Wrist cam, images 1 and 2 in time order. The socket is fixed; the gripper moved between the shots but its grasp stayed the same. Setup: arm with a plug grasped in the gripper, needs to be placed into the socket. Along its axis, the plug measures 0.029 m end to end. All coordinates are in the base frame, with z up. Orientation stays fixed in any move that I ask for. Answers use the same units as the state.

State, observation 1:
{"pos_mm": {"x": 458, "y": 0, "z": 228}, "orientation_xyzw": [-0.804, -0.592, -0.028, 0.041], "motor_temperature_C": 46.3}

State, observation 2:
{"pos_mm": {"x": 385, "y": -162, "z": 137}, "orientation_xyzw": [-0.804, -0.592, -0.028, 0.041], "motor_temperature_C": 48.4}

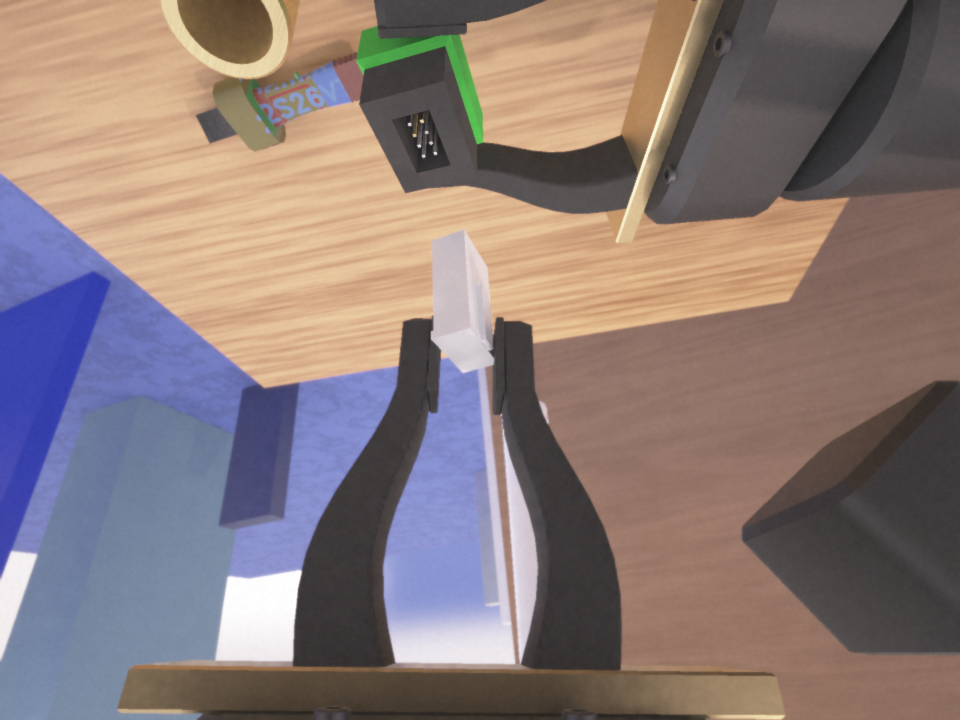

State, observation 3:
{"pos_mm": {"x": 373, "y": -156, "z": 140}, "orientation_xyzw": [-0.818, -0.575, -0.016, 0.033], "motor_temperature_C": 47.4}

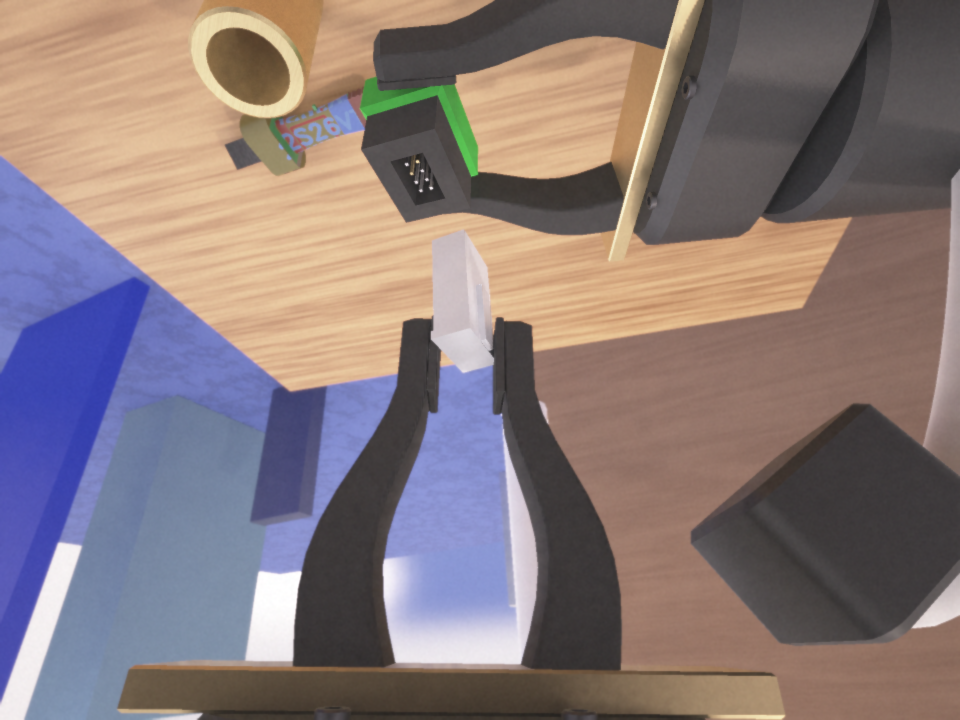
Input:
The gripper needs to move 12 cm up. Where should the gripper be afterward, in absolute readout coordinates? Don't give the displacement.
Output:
{"x": 373, "y": -156, "z": 260}

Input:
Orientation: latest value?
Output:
[-0.818, -0.575, -0.016, 0.033]

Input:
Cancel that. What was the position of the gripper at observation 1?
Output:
{"x": 458, "y": 0, "z": 228}

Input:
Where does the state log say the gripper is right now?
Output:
{"x": 373, "y": -156, "z": 140}
